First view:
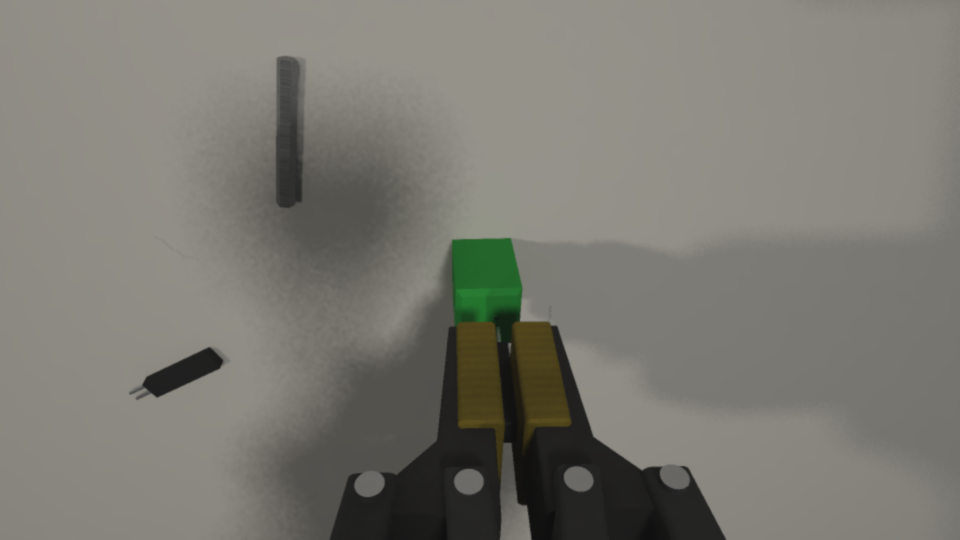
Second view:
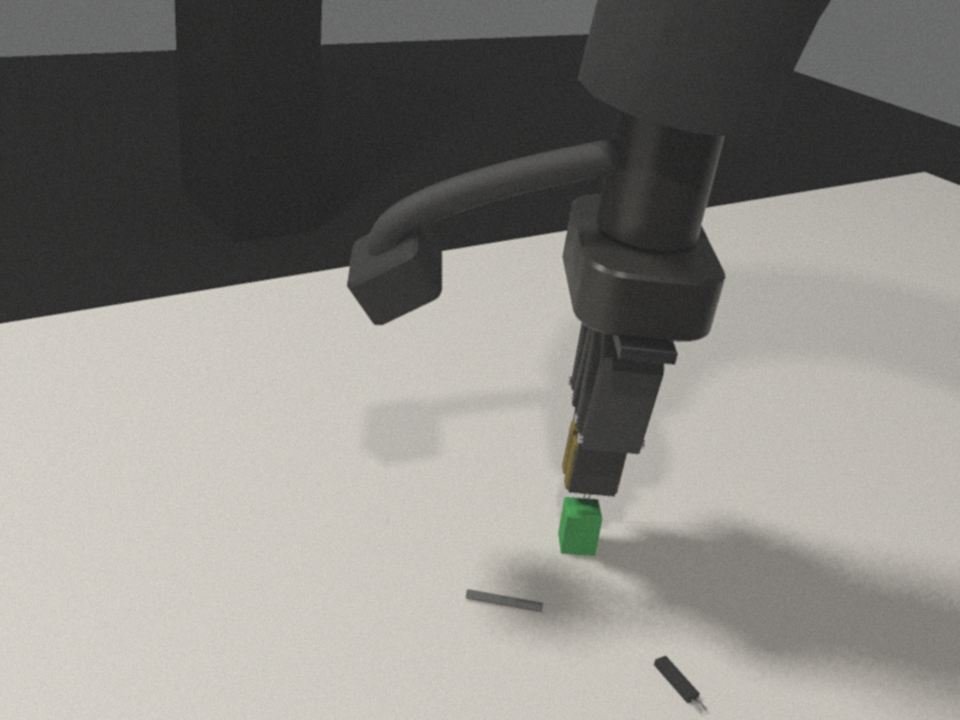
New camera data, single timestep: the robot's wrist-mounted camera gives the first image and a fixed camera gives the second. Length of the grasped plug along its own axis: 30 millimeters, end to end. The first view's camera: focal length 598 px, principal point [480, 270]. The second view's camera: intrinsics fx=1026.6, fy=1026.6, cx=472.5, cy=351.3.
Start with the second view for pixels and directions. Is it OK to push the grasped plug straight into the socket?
Yes. It's lined up and straight, so push it straight in.
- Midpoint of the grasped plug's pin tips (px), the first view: [497, 331]
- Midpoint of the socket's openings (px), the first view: [496, 323]
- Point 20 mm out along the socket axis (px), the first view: [505, 381]
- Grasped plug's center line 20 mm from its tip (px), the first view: [503, 394]
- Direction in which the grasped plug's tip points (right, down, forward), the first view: [-0.04, -0.58, 0.81]
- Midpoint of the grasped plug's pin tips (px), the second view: [586, 498]
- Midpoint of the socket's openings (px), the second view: [585, 503]
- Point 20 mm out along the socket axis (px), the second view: [591, 470]
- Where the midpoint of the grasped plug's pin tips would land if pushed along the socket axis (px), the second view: [585, 503]
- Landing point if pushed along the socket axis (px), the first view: [496, 323]

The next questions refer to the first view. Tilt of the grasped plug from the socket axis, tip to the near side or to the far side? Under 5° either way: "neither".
neither
